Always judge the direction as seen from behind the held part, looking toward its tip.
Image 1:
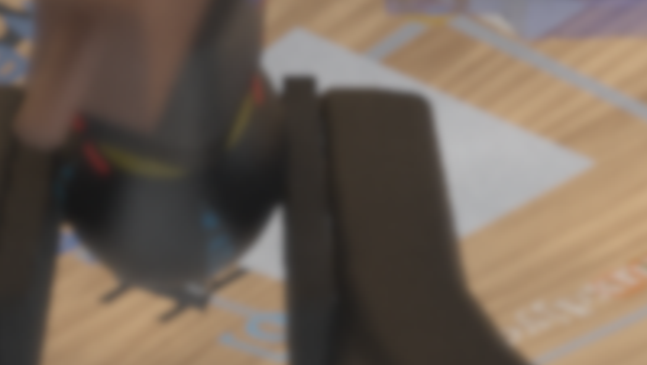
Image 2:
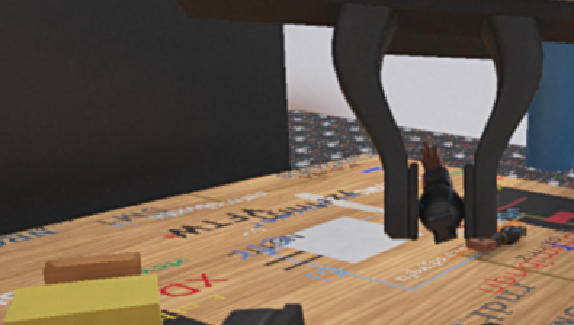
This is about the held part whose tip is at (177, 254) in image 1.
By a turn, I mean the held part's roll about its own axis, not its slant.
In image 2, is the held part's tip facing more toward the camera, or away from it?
Toward
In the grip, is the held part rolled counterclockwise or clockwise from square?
Clockwise
